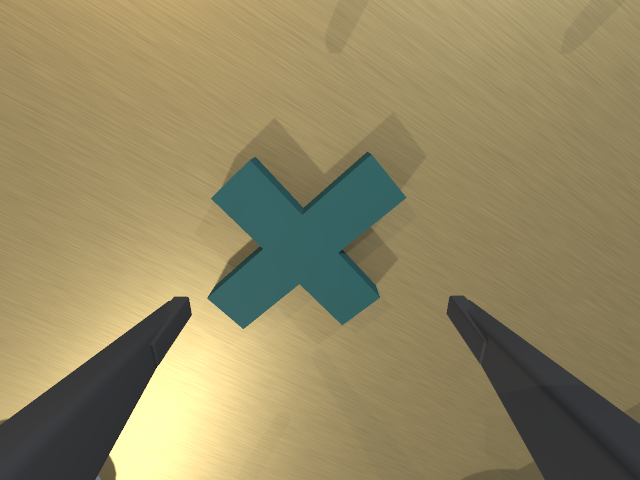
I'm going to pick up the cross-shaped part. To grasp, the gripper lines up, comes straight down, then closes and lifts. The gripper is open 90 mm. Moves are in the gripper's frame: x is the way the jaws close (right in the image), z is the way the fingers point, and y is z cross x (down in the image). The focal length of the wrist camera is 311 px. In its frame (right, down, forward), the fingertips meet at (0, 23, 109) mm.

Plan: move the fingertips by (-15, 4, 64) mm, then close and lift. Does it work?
No
